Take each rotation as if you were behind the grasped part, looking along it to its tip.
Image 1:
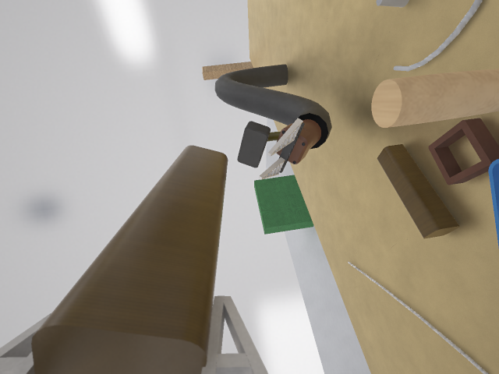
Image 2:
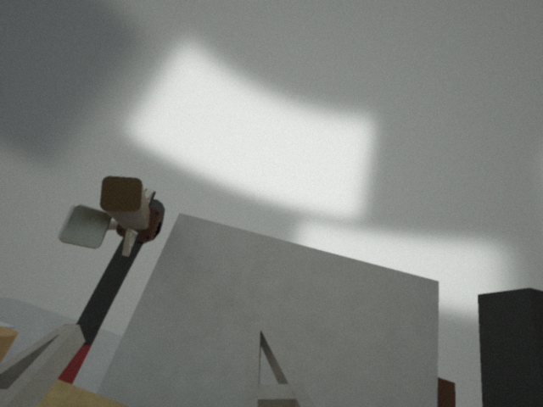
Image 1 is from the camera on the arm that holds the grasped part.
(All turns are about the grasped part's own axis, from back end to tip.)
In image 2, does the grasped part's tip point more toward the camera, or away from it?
toward
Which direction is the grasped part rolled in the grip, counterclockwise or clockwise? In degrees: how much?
16° clockwise
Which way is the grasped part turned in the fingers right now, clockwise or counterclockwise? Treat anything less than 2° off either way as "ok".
clockwise
